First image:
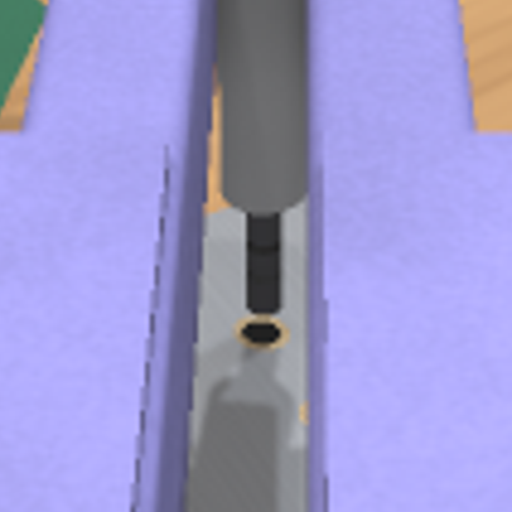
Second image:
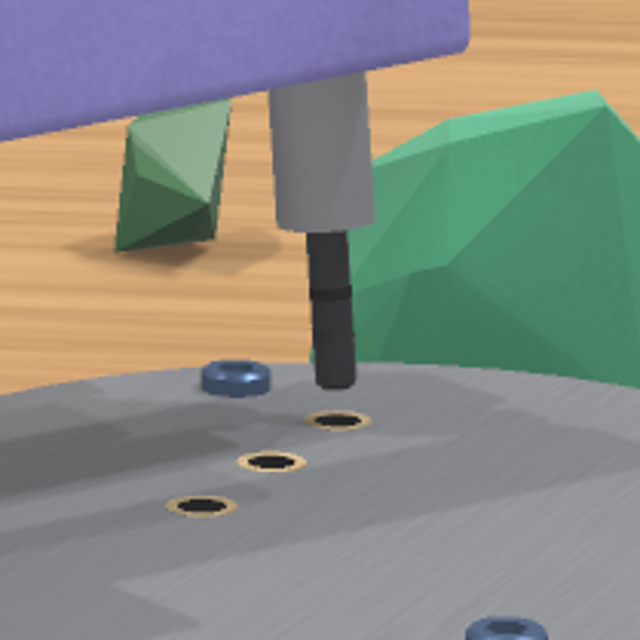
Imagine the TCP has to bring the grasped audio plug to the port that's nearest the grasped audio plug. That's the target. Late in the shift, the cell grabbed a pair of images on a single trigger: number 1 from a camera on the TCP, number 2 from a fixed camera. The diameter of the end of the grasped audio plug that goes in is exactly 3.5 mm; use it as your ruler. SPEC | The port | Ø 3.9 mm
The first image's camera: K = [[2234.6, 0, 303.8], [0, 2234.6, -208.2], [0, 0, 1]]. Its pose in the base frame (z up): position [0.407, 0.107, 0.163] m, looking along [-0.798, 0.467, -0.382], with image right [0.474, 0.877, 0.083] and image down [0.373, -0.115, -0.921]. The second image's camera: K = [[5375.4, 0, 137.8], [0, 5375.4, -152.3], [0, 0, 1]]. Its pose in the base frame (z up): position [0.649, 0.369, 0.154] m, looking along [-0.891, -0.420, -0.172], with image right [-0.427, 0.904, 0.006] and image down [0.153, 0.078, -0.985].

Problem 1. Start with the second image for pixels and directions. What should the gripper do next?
Tilt the grasped audio plug's upper end 4.3° to the right and 2.6° nearer to the camera, pivoting on its lower end. Then push it straight in.

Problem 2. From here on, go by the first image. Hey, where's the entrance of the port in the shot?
[261, 332]

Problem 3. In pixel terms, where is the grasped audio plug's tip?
[264, 309]

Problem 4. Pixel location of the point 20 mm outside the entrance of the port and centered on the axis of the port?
[277, 158]

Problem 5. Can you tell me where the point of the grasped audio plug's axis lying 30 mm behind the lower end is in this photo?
[262, 44]

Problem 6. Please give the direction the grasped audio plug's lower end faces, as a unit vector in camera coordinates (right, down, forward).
[0.00, 0.91, 0.41]

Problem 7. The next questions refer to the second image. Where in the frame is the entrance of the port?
[337, 420]

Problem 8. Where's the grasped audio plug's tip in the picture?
[336, 387]

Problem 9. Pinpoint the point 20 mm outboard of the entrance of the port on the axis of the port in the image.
[340, 187]

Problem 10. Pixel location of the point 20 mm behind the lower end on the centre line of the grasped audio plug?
[321, 151]

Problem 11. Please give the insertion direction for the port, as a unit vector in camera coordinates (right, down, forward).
[-0.01, 0.99, 0.17]

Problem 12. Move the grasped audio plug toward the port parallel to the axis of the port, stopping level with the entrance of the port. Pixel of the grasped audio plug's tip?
[336, 421]

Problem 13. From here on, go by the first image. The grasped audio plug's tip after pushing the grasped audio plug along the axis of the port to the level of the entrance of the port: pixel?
[262, 334]

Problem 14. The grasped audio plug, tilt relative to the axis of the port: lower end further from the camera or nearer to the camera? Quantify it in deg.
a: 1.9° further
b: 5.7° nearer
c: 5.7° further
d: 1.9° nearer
a

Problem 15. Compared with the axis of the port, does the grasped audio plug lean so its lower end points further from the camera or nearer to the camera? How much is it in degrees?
Further, 1.9°

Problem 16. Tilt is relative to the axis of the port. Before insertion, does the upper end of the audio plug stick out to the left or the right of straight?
left
